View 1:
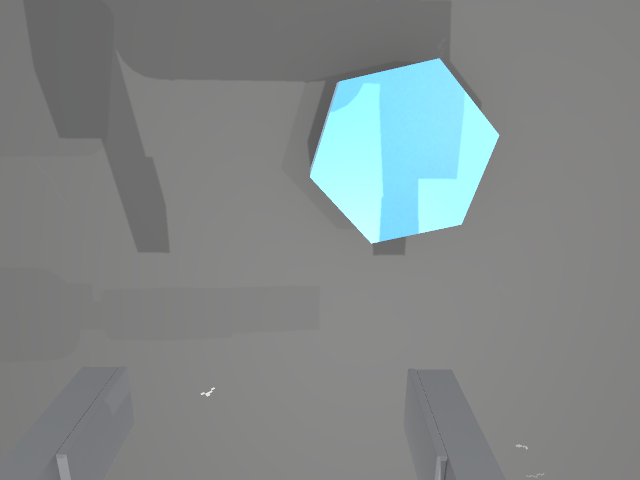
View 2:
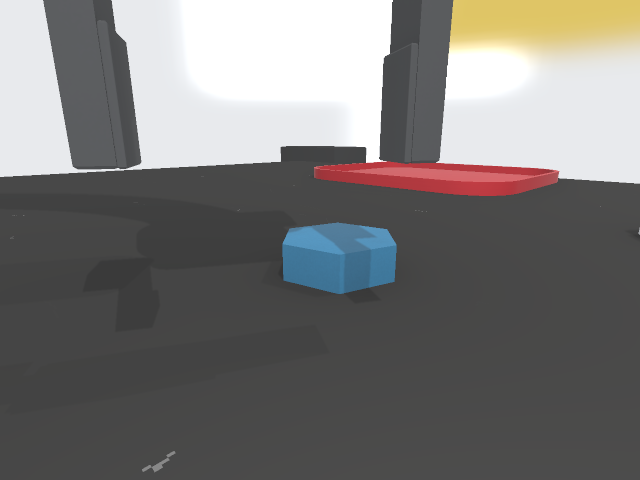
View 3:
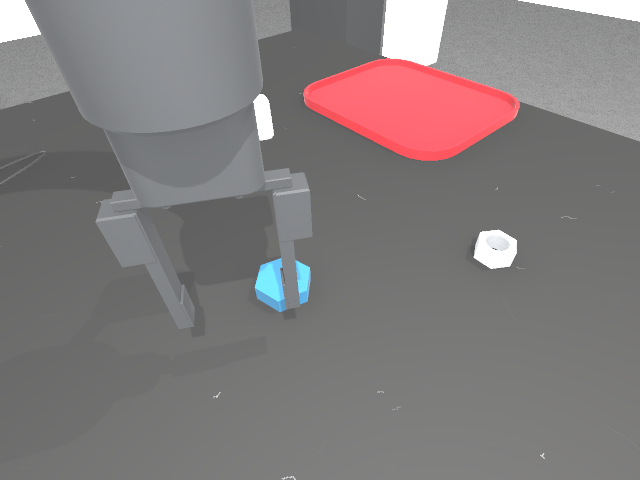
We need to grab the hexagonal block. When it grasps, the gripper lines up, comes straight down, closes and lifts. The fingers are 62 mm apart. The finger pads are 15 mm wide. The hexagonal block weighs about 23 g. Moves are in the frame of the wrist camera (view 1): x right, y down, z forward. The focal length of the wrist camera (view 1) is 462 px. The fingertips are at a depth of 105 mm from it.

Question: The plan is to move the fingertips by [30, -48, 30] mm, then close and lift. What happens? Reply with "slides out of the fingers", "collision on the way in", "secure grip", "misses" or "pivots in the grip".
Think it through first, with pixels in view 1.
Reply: Open fingertips: [275, 196] and [487, 199]
Their height above the table: 6 mm
Way in: clear.
The fingers overlap it by 9 mm from their tips.
Width at the pads: 44 mm
Once gripped, the pads press on it about 30° from head-on.
Weight: about 23 g
Center of mass: [398, 152], 13 mm horizontally from the middle of where it's gripped
The pads can hold that.
Answer: secure grip
